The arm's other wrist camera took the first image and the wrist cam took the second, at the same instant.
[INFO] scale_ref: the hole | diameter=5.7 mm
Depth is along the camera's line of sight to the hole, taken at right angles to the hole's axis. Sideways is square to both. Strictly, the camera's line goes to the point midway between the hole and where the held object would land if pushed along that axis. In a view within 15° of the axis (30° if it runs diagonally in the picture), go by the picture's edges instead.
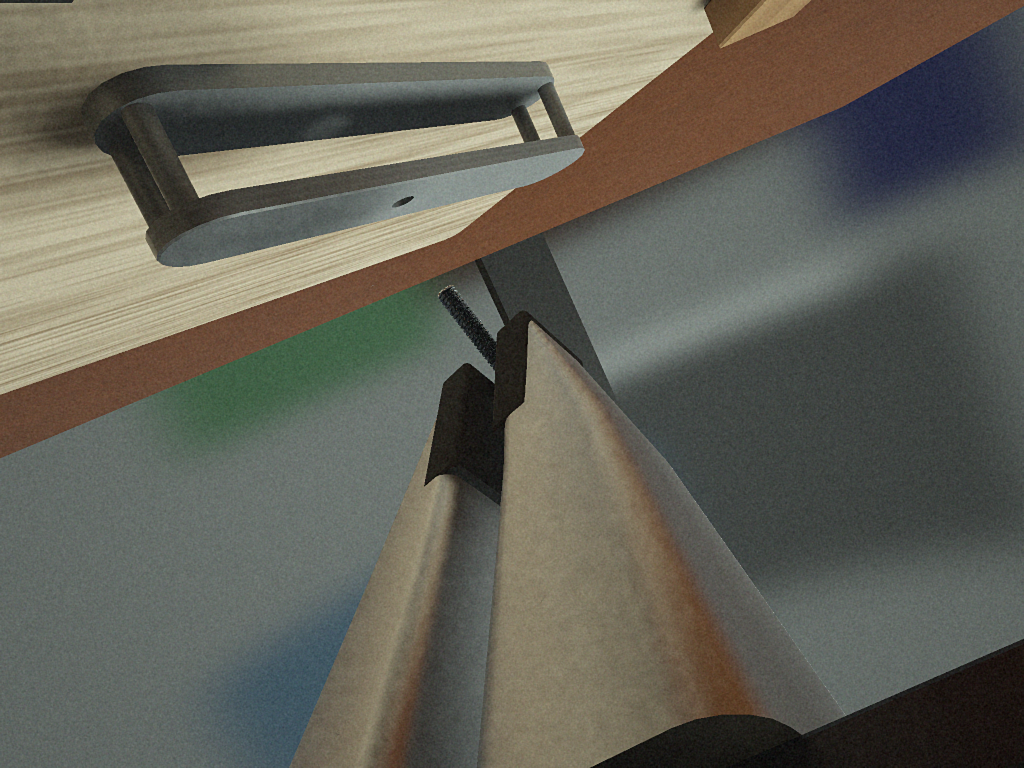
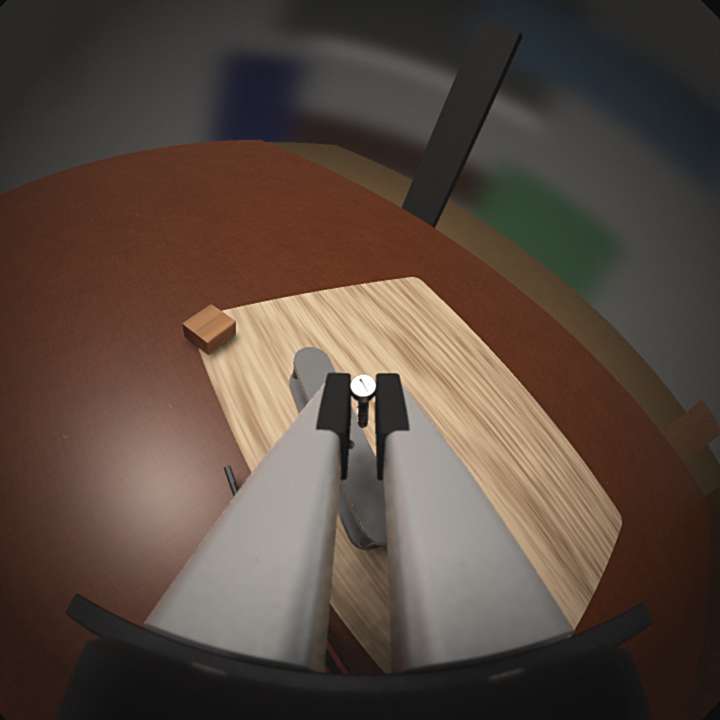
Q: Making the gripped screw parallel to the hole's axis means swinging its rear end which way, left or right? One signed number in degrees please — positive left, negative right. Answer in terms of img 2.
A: -11
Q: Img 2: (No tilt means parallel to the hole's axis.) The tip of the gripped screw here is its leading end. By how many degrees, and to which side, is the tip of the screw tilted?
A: 11° to the right
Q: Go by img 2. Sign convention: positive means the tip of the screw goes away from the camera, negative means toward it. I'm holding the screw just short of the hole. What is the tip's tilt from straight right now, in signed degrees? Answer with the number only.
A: 15
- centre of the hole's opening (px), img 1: (402, 201)
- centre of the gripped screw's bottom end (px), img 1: (445, 291)
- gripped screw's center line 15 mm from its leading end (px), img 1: (483, 340)
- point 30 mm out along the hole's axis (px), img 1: (458, 318)
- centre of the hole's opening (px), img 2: (349, 444)
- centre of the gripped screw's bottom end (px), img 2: (362, 423)
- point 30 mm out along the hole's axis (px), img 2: (367, 415)
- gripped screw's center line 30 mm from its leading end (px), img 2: (363, 392)
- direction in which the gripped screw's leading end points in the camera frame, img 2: [0.02, 0.56, 0.83]
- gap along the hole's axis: 22.9 mm
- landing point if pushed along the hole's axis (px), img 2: (349, 444)
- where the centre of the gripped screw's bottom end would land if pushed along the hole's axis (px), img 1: (402, 201)
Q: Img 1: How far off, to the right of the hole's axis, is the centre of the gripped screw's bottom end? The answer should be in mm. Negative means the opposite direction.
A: 0.0
